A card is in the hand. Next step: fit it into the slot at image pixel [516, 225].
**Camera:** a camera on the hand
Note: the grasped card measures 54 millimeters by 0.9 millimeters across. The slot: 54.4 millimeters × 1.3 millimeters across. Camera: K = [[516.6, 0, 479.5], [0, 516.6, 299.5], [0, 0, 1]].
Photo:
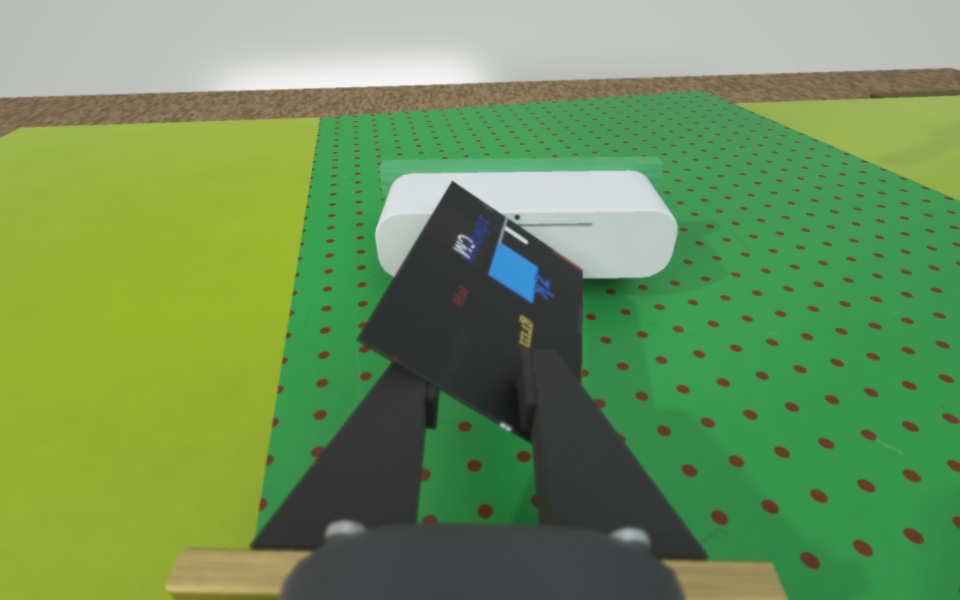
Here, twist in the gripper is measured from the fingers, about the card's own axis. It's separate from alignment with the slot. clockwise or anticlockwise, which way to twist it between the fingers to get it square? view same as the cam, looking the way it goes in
anticlockwise
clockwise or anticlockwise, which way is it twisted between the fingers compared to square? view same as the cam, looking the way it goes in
clockwise
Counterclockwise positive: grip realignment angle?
+29.8°
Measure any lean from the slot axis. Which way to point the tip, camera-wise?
Toward the camera.
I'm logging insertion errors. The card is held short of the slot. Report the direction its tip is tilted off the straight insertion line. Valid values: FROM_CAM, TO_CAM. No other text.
FROM_CAM
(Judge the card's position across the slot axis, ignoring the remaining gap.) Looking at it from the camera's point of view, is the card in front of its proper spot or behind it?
front
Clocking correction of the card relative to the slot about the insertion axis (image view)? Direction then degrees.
CCW 33.5 deg
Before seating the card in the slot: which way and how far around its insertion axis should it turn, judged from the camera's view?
counterclockwise 33.5°
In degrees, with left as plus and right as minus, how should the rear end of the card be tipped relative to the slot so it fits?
-9.1°
